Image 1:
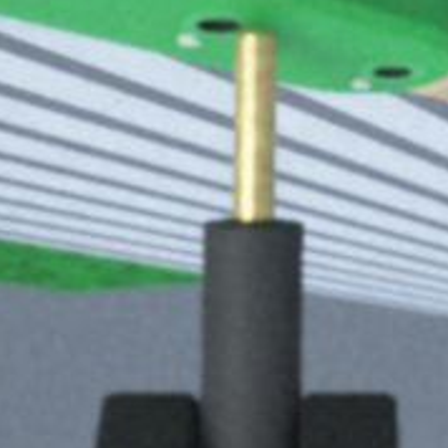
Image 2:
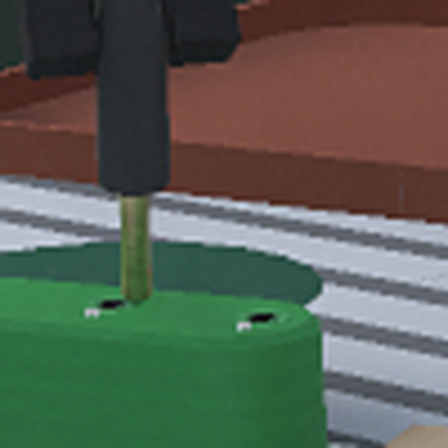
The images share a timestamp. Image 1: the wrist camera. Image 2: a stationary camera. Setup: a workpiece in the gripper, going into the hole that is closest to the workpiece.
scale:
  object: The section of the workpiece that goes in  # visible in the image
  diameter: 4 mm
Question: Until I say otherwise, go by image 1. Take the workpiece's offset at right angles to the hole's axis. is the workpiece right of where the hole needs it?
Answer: yes
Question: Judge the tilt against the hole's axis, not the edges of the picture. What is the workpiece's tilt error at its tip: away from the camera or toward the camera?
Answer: The tip is off by 17° toward the camera.
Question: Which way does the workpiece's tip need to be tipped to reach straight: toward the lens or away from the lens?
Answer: Away from the lens, by 17°.
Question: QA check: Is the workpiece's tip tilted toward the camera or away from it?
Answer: The tip is tilted 17° toward the camera.
